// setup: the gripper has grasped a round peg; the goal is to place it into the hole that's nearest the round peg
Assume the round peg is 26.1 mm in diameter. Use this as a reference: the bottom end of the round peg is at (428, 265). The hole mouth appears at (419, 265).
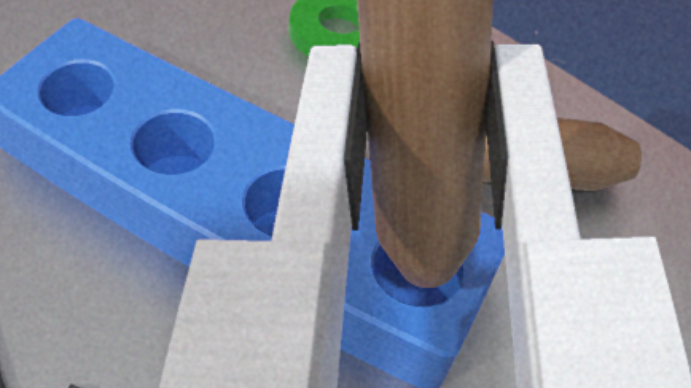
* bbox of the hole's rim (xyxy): [373, 228, 463, 304]
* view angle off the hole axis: 35 degrees
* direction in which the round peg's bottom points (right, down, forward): [0.01, 0.78, 0.63]
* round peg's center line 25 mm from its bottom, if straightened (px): (448, 208)
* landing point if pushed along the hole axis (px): (419, 291)
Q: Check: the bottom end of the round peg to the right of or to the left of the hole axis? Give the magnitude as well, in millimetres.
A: 2 mm right
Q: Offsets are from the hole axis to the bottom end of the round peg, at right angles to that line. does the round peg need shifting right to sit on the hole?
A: no
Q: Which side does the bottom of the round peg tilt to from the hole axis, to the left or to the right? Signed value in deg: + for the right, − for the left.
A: +12
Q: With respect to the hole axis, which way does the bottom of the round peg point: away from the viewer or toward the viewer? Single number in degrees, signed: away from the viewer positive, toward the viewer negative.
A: -1
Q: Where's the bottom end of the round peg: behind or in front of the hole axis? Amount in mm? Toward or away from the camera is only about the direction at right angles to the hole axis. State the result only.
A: 8 mm in front
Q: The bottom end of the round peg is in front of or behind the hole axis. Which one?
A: in front
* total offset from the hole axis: 9 mm
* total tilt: 12 degrees
